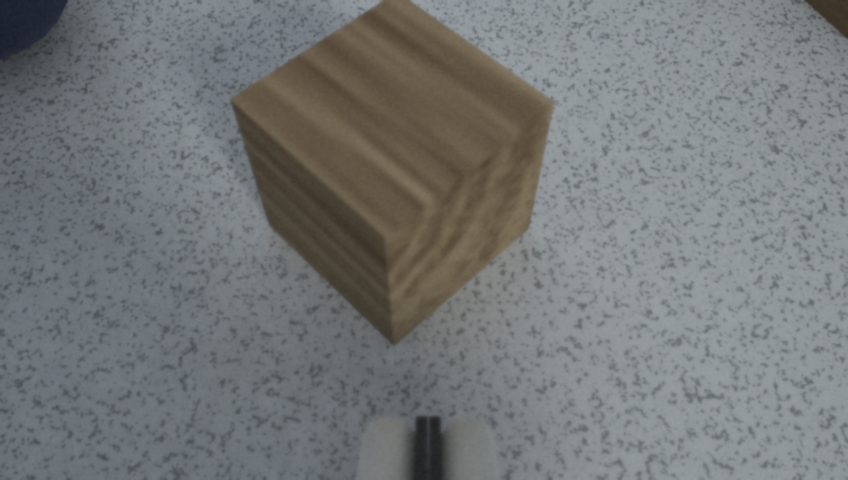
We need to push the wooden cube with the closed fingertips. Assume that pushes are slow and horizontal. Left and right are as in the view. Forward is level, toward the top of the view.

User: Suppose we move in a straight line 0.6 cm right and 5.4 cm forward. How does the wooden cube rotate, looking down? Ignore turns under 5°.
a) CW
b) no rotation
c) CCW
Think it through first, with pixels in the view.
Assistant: The push goes from (428, 463) to (456, 195).
In the view, it goes mostly up.
The center of mass is at (395, 170). Projected to the push's height, it's at (397, 208).
The push's line passes right of the center of mass.
Pushing up, right of the center of mass, turns it counterclockwise.
Answer: c

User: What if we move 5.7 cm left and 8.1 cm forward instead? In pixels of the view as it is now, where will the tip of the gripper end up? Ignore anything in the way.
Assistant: (166, 97)
